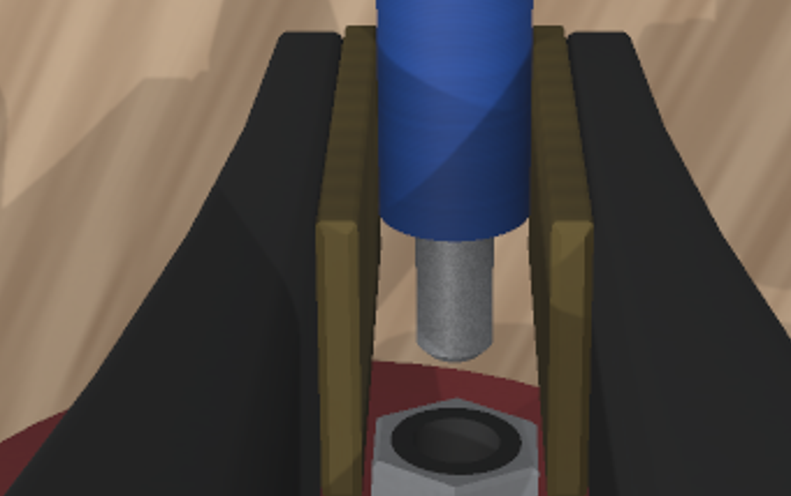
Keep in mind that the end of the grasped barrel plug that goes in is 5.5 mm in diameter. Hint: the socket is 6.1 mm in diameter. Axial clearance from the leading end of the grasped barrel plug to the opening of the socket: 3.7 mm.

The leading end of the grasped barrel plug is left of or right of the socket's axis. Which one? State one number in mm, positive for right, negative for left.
-0.4
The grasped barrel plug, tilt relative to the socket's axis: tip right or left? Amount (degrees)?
Right, 2°
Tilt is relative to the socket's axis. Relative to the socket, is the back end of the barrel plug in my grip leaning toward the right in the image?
No
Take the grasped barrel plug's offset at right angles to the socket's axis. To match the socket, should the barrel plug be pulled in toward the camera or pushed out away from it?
Pulled in
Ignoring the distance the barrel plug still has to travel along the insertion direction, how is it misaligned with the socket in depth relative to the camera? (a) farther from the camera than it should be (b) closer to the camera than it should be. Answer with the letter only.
a
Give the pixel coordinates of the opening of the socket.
(456, 440)
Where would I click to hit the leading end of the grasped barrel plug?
(454, 349)
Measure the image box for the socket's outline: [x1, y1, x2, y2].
[412, 418, 499, 463]
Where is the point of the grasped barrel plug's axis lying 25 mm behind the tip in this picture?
(454, 20)
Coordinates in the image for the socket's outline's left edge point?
(412, 438)
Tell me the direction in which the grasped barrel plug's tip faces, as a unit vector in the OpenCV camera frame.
[0.00, 0.94, 0.34]
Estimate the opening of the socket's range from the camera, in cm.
14.8 cm
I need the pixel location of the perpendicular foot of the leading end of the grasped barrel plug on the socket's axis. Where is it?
(458, 394)
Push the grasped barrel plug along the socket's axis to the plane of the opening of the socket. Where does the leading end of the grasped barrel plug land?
(452, 394)
